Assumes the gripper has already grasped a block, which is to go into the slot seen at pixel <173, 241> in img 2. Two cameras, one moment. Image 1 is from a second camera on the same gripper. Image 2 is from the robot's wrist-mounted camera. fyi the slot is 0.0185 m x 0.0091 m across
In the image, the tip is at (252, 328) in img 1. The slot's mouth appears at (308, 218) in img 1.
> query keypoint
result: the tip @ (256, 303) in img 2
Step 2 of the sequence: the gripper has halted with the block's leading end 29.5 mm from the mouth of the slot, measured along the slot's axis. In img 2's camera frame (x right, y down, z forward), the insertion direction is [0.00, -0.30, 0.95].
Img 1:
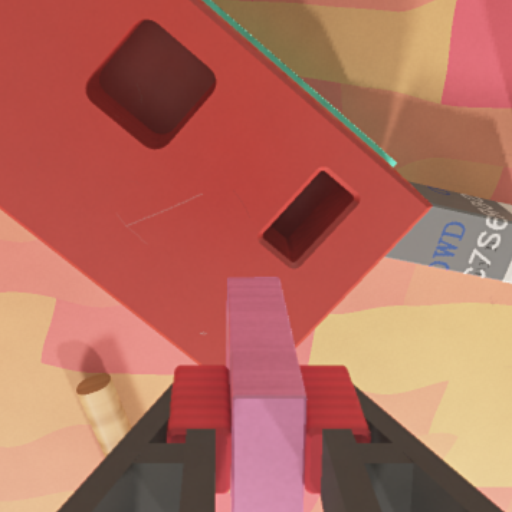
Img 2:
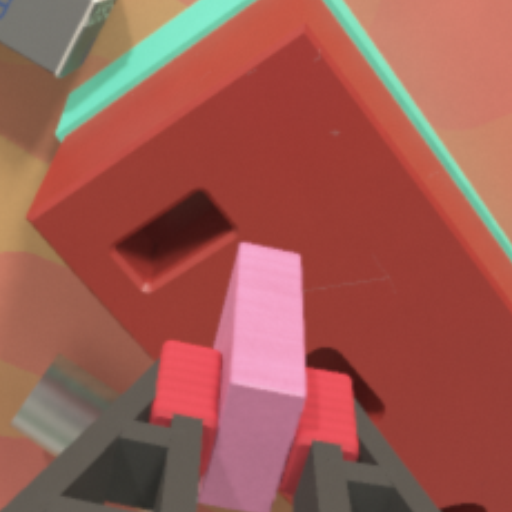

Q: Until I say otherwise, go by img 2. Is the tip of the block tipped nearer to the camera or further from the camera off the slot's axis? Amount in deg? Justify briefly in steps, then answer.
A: If it were straight, the block would be seen about 31° from end-on
It's seen about 30° from end-on
Its rear end leans 31 - 30 = 1° nearer to the camera, so its tip points further from the camera
So: 1 degree further
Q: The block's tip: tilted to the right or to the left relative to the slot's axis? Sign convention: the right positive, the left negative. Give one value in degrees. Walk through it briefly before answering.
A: Tip at (256, 303)
30 mm back along its center line: (251, 435)
If it were straight, that would be at (251, 438)
The difference has a component of 1.1 px to the left
At about 9.02 px/mm, that's 1.1 / 9.02 = 0.1 mm
Its rear end leans asin(0.1 / 30) = 0° that way
So: 0
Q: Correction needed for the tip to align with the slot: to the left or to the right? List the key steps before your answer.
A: Tip at (256, 303), slot at (173, 241)
Gap along the axis ≈ 29.5 mm
Pushed straight in, it lands at (259, 210)
Its miss has a component of 81.9 px to the right
Scale that way ≈ 6.18 px/mm
Offset = 81.9 / 6.18 = 13.3 mm
So: Left
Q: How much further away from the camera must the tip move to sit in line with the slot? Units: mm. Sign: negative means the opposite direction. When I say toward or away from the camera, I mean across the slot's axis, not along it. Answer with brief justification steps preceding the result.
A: Img 2: tip at (256, 303), slot at (173, 241)
Img 1: tip at (252, 328), slot at (308, 218)
Let g be the gap along the axis, d the offset away from img 2's camera, and s the offset to the right in img 2
s ≈ 13.3 mm
In img 2 it looks 6.2 mm out along the axis: 0.47 g + 0.88 d - 0.07 s = 6.2
In img 1 it looks 12.9 mm out along the axis: 0.33 g - 0.91 d - 0.27 s = 12.9
Solving: g = 29.2 mm, d = -7.5 mm
So: 7.5
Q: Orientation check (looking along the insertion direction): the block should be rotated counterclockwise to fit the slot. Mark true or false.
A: False
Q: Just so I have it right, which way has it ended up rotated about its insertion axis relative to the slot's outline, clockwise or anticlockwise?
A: Anticlockwise
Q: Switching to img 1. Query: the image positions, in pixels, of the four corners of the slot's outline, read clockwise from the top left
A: (323, 169), (357, 199), (294, 265), (260, 237)
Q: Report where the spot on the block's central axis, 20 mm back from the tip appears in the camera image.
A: (260, 400)
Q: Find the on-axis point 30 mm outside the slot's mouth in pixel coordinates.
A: (332, 277)
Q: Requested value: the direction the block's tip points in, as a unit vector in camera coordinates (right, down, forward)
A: [-0.01, -0.21, 0.98]
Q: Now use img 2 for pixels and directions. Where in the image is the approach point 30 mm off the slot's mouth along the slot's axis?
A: (154, 339)
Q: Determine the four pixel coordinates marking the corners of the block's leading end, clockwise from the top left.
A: (240, 240), (301, 253), (270, 362), (212, 350)
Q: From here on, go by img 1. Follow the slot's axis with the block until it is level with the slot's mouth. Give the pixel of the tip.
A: (245, 260)
